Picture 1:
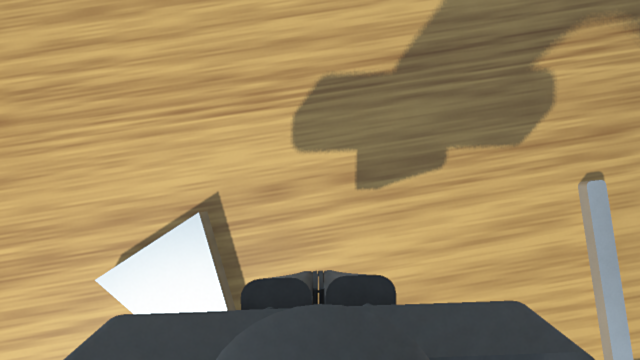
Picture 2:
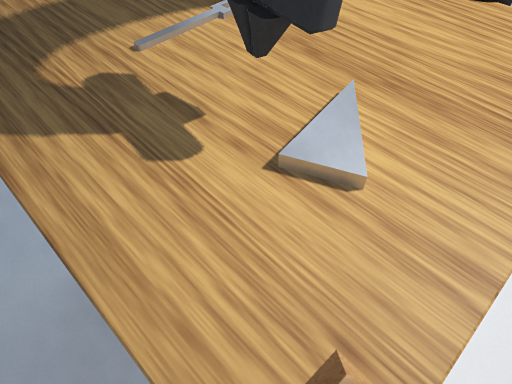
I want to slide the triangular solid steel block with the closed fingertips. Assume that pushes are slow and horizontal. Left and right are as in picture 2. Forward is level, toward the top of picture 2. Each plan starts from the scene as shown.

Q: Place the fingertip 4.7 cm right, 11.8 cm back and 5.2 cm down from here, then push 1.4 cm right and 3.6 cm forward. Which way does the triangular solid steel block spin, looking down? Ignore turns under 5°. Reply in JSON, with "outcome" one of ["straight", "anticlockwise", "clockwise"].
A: {"outcome": "straight"}

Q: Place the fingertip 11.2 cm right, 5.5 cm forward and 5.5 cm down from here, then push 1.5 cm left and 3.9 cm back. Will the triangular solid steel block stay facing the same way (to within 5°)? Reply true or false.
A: true

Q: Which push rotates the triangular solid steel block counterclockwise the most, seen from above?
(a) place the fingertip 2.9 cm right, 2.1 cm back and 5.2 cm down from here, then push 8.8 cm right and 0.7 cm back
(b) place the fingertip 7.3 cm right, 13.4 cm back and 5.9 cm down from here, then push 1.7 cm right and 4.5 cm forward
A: (b)
